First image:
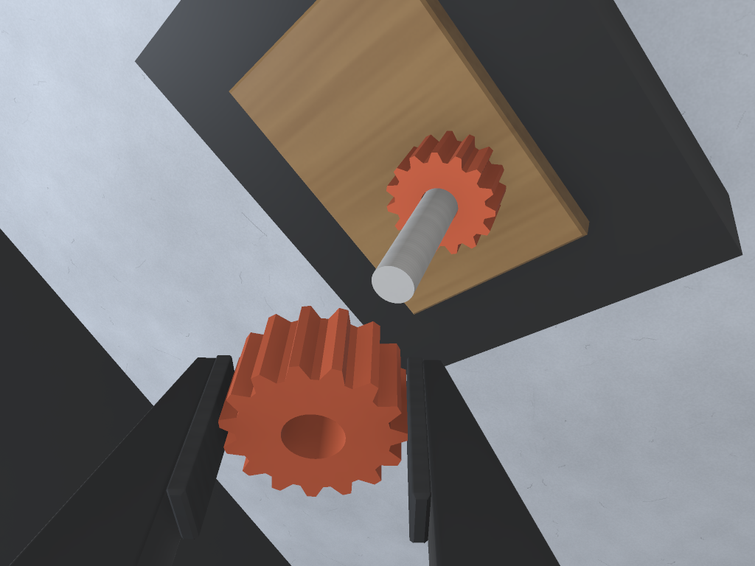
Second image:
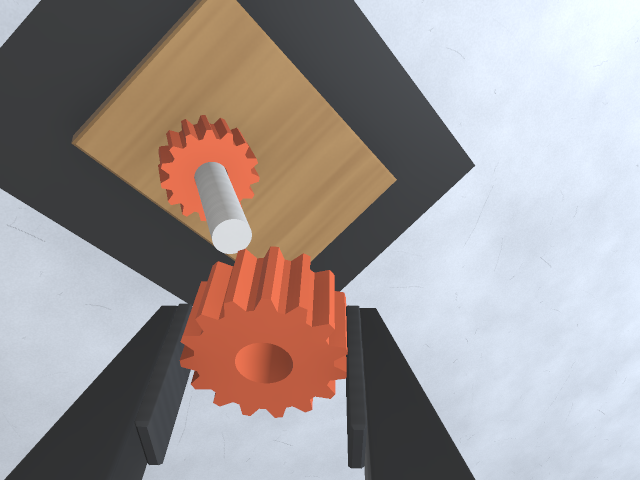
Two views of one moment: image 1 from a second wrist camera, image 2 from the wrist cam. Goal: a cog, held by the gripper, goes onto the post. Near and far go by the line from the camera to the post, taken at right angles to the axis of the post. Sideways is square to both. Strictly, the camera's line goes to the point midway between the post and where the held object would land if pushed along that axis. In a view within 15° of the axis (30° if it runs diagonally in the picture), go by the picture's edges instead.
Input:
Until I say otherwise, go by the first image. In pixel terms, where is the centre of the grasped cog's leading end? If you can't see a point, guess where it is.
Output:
[322, 373]
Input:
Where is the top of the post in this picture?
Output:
[392, 285]
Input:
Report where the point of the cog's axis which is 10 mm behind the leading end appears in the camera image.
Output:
[315, 419]
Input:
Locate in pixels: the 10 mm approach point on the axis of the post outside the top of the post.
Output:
[374, 316]
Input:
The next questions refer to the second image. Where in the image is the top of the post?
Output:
[232, 236]
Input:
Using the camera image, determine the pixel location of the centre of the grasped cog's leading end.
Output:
[272, 307]
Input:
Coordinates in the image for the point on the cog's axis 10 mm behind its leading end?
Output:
[266, 348]
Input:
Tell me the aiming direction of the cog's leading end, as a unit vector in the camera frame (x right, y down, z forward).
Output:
[0.02, -0.55, 0.83]
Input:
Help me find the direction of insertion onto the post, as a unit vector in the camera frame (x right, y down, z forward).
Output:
[-0.31, -0.49, 0.82]
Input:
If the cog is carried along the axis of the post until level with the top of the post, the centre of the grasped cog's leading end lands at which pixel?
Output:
[244, 236]
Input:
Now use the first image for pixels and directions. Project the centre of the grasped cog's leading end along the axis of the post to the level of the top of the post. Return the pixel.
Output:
[379, 280]
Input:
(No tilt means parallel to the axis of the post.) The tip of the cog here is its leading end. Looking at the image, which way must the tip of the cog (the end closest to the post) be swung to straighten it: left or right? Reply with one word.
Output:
right
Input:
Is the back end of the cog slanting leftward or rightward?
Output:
It slants rightward.
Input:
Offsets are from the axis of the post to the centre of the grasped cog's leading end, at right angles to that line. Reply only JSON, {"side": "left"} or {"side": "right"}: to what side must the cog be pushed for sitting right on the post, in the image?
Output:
{"side": "right"}
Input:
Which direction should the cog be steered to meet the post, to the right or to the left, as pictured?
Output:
It should be steered to the right.
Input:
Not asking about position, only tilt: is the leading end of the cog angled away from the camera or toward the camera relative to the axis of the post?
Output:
Away
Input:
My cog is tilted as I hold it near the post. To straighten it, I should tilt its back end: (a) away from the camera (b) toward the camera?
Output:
a
